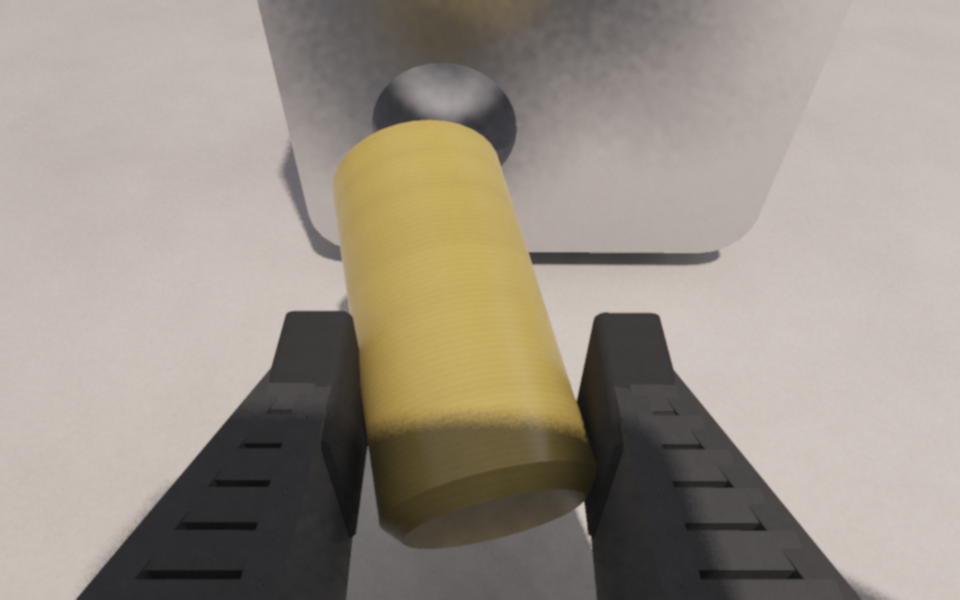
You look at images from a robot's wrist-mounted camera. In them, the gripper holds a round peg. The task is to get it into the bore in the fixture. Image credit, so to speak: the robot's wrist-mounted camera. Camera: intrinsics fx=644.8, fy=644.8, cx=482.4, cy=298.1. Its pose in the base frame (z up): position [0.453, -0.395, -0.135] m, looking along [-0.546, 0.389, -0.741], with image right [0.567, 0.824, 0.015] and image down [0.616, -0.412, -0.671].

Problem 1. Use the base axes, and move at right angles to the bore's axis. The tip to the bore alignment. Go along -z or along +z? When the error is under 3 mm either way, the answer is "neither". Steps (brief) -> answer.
Move right ≈ 3.6 mm, along [0.56, 0.82, -0.11]
Move to the far side ≈ 6.7 mm, along [-0.06, -0.09, -0.99]
z: 3.6 × -0.11 + 6.7 × -0.99 = -7.0 mm
So: -z
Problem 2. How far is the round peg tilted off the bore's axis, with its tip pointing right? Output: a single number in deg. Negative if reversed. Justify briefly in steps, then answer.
Tip at x=415, y=173
30 mm back along its center line: x=464, y=384
If it were straight, that would be at x=395, y=362
The difference has a component of 71.0 px right
At about 9.89 px/mm, that's 71.0 / 9.89 = 7.2 mm
Its rear end leans asin(7.2 / 30) = 14° that way, so its tip points left
So: -14
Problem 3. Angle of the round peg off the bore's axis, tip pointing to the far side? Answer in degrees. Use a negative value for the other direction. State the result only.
-10
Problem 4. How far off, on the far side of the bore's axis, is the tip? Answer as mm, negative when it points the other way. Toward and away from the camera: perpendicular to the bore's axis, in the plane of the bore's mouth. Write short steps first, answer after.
Tip at x=415, y=173, bore at x=444, y=130
Gap along the axis ≈ 20.6 mm
Pushed straight in, it lands at x=424, y=89
Its miss has a component of 38.6 px to the near side
Scale that way ≈ 5.73 px/mm
Offset = 38.6 / 5.73 = 6.7 mm
So: -6.7
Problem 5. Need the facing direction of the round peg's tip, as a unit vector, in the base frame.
[-0.92, 0.36, 0.19]
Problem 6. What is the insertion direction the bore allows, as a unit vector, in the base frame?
[-0.83, 0.56, 0.00]
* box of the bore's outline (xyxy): [371, 63, 516, 188]
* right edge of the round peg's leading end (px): x=481, y=168
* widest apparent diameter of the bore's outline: 145 px
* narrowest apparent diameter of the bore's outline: 124 px
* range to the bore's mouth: 10.6 cm
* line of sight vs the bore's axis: 33°
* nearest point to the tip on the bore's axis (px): x=439, y=216
